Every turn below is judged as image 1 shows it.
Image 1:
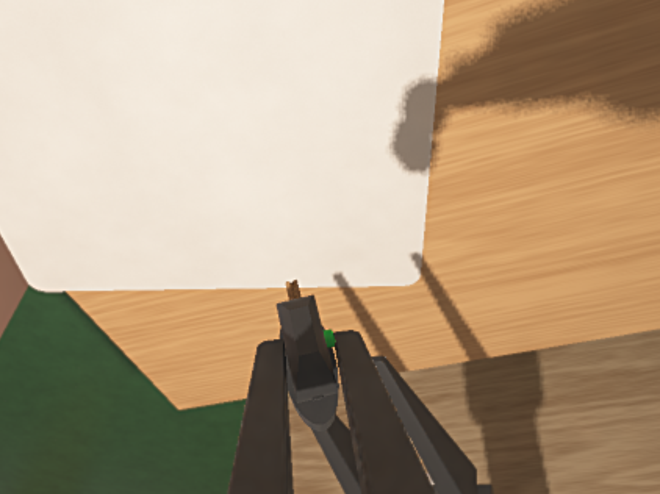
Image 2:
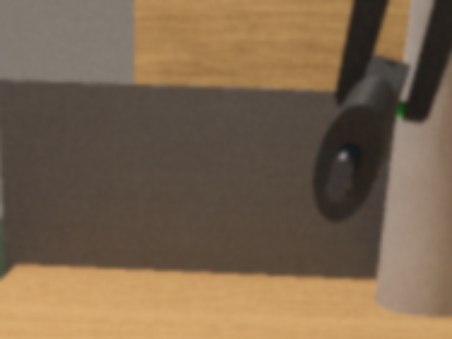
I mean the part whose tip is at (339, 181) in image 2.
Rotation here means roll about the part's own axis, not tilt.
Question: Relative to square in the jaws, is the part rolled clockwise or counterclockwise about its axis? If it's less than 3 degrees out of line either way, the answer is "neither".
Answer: counterclockwise
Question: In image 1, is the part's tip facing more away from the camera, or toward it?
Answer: away
